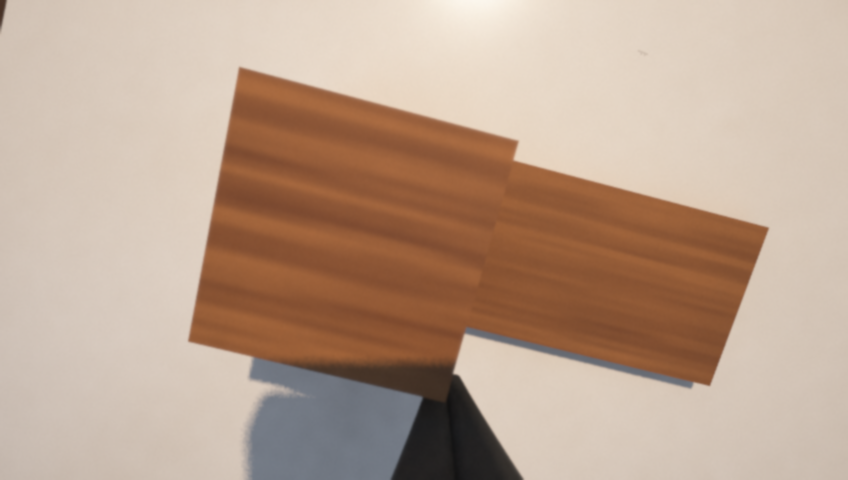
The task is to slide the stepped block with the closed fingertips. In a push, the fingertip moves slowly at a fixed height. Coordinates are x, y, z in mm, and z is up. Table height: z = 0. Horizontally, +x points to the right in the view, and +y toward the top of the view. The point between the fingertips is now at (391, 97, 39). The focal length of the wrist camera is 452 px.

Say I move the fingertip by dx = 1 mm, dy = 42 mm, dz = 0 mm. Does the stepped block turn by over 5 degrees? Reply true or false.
true

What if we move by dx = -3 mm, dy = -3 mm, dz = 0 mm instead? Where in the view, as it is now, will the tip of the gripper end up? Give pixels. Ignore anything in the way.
(435, 403)

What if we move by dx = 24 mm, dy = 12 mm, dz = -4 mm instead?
(523, 351)
